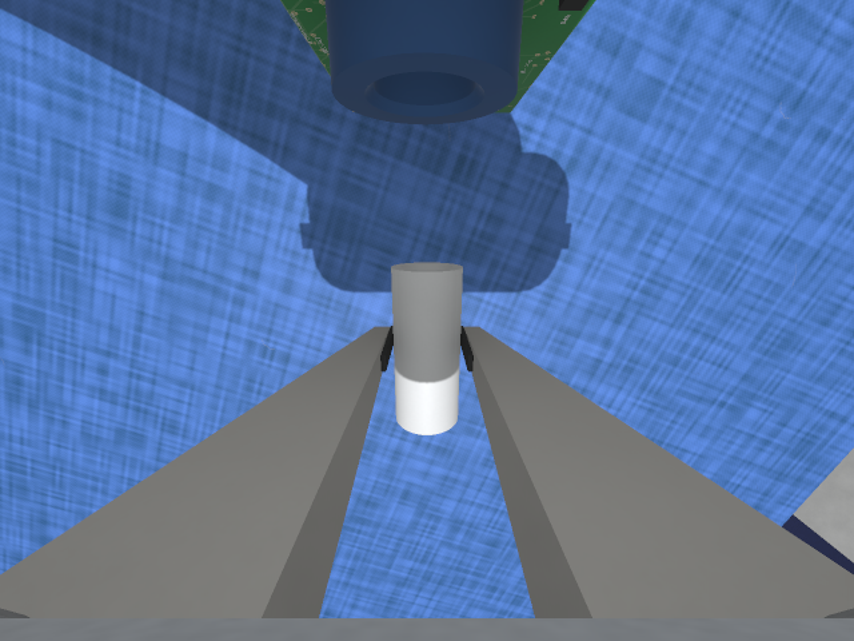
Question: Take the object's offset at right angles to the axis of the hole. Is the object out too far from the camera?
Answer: Yes
